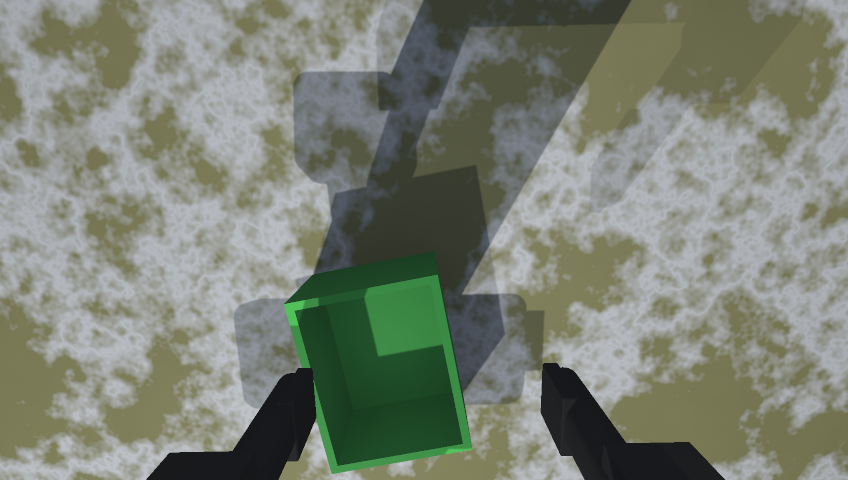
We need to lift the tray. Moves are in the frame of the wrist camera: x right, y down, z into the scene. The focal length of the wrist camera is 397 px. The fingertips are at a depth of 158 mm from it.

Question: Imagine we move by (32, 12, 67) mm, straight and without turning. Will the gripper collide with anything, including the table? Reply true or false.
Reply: false

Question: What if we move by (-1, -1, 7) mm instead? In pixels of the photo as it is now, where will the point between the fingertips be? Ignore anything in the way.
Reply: (426, 381)

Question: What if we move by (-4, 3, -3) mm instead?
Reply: (417, 400)
